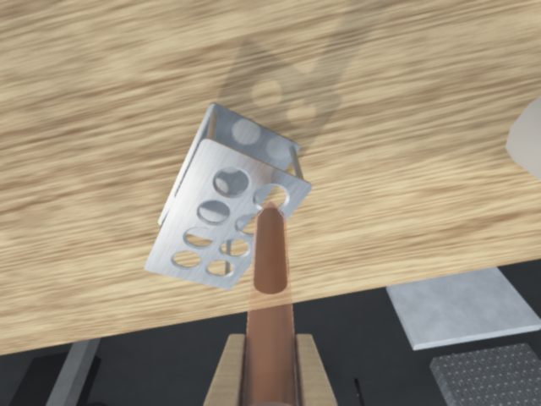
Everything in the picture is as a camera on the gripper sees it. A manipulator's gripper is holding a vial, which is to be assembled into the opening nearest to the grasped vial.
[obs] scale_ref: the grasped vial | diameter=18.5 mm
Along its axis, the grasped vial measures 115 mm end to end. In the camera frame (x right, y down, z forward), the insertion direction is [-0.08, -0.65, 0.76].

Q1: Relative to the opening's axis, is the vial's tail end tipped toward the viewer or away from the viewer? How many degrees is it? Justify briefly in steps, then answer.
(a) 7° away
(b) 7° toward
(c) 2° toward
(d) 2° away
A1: Tip at (270, 204)
50 mm back along its center line: (270, 261)
If it were straight, that would be at (278, 268)
The difference has a component of 6.9 px toward the viewer
At about 1.22 px/mm, that's 6.9 / 1.22 = 5.7 mm
Its tail end leans asin(5.7 / 50) = 7° that way, so its tip points away from the viewer
So: b

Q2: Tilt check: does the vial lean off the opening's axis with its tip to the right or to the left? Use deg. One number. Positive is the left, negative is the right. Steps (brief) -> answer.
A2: Tip at (270, 204)
50 mm back along its center line: (270, 261)
If it were straight, that would be at (278, 268)
The difference has a component of 6.8 px to the left
At about 1.98 px/mm, that's 6.8 / 1.98 = 3.4 mm
Its tail end leans asin(3.4 / 50) = 4° that way, so its tip points to the right
So: -4
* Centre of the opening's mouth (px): (271, 198)
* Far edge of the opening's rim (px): (272, 209)
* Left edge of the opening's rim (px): (255, 200)
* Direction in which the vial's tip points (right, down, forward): [0.00, -0.57, 0.82]
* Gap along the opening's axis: 6.8 mm
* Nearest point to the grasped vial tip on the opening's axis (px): (271, 205)
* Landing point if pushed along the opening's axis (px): (269, 197)
